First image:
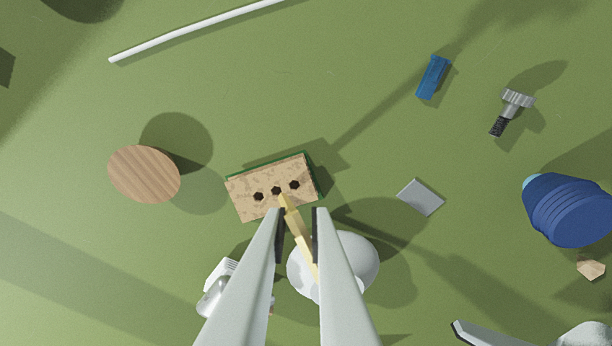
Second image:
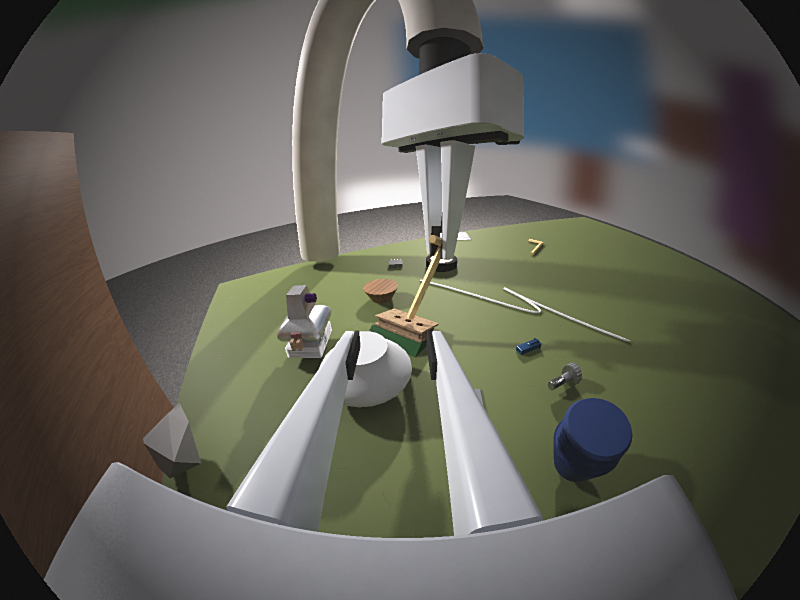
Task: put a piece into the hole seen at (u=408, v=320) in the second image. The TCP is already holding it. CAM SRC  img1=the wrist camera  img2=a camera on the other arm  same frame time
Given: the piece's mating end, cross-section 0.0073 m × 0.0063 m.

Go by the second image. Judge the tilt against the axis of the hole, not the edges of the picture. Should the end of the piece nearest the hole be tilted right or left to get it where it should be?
right
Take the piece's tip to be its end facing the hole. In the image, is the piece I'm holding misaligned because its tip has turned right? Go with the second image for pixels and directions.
No
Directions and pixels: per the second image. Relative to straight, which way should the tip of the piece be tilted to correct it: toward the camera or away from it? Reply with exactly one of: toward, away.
away
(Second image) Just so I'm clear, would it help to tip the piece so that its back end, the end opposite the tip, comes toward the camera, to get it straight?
Yes
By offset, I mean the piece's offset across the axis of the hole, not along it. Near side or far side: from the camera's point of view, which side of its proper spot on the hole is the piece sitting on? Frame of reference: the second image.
Near side
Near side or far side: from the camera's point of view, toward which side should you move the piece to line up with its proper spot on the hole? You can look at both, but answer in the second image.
Far side
